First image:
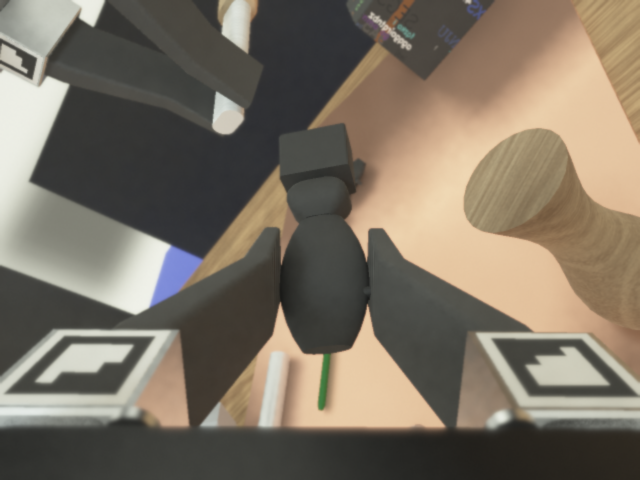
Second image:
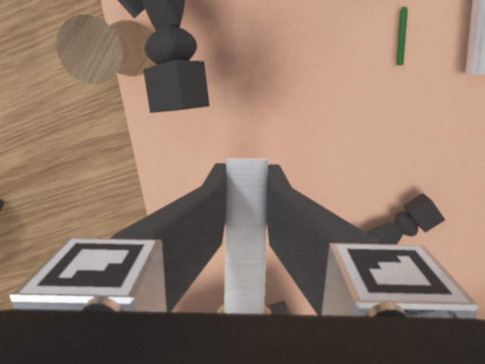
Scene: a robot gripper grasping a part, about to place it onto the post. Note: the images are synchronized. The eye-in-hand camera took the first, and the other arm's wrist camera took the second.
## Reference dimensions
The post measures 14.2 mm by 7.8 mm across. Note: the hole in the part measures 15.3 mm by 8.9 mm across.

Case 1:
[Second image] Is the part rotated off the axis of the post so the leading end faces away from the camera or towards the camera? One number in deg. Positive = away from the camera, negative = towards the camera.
3
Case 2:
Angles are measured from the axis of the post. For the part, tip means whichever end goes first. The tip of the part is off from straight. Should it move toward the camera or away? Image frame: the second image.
toward
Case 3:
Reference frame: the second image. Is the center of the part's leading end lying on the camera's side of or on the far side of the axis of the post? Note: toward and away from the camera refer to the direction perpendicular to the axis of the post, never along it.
Far side
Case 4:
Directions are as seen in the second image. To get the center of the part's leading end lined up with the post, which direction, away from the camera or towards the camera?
Towards
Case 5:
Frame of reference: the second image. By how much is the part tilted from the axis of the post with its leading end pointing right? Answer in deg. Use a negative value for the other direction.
8
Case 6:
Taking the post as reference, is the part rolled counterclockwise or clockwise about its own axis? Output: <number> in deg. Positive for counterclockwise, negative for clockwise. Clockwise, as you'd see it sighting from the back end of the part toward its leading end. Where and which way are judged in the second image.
-41
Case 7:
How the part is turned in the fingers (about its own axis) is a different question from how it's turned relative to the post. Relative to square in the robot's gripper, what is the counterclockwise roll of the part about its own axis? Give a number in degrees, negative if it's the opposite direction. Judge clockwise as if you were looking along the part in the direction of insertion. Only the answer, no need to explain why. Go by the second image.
13
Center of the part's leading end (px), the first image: (316, 143)
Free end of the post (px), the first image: (227, 122)
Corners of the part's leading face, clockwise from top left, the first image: (278, 134), (344, 121), (352, 152), (291, 164)
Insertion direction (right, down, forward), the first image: [-0.02, -0.91, 0.42]
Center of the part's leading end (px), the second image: (179, 109)
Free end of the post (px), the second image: (247, 159)
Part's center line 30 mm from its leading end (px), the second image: (167, 27)
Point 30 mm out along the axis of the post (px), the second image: (249, 66)
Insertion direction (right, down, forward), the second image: [-0.02, 0.99, 0.13]
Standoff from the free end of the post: 16.8 mm
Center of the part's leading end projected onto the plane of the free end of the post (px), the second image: (179, 153)
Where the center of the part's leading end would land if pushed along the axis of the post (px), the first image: (316, 101)
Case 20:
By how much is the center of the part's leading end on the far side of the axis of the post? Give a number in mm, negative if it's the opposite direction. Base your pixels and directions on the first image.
-14.0
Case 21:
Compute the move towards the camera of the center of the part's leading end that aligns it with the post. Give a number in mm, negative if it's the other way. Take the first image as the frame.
-14.0
